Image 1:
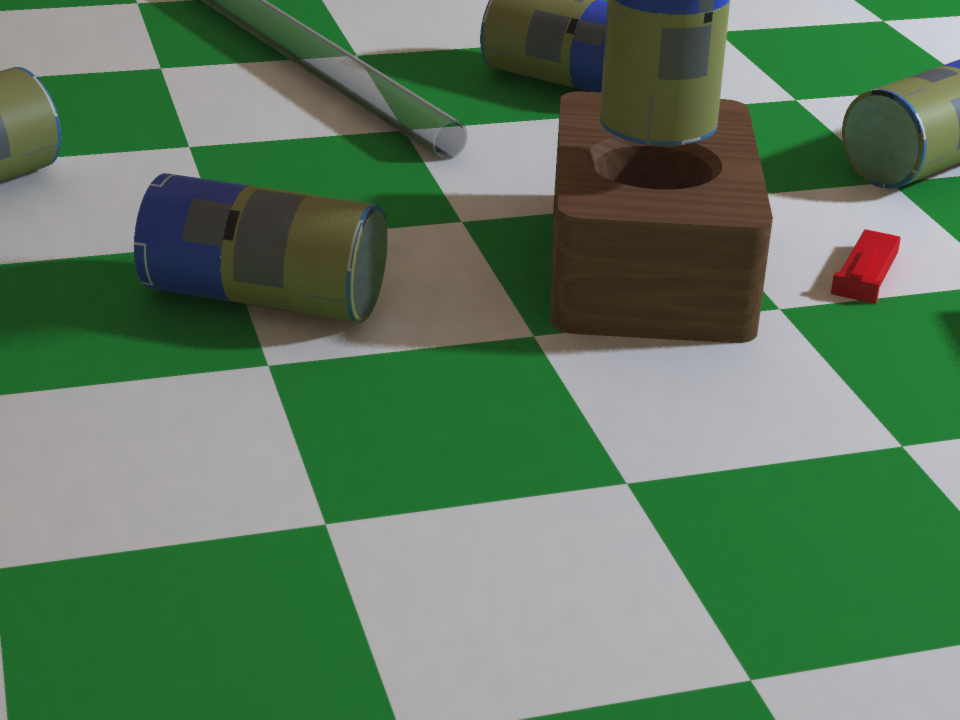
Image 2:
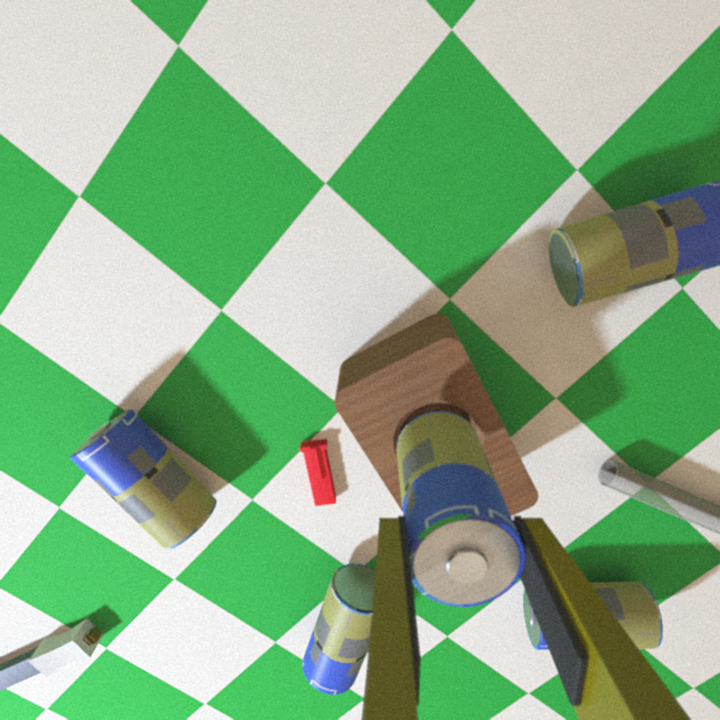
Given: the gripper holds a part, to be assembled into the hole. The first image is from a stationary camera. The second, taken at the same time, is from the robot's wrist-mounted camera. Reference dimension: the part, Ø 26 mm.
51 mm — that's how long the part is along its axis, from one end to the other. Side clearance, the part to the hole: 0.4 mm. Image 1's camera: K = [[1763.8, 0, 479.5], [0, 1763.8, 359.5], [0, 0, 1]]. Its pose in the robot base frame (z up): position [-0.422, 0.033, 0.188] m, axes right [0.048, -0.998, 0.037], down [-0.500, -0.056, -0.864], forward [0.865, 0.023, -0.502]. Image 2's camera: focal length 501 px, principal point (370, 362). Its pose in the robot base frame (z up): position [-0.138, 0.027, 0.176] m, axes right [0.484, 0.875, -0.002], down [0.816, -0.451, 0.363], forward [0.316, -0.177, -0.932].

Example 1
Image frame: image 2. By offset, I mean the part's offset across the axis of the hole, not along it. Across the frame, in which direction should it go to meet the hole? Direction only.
right
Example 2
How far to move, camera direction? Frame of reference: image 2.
4 mm away from the camera.
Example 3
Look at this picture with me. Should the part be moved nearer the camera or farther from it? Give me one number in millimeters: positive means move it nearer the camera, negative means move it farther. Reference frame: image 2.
-4 mm
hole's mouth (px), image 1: (654, 161)
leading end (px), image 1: (658, 123)
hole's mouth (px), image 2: (438, 441)
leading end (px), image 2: (437, 448)
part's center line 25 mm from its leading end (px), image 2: (449, 495)
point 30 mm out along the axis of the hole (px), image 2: (451, 495)
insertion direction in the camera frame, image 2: [0.00, -0.36, 0.93]
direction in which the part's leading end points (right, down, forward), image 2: [0.00, -0.35, 0.94]
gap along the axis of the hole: 11 mm
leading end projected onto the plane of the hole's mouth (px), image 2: (433, 431)
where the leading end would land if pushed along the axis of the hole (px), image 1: (653, 168)
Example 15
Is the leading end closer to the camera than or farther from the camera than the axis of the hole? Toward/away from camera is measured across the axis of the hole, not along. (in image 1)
closer
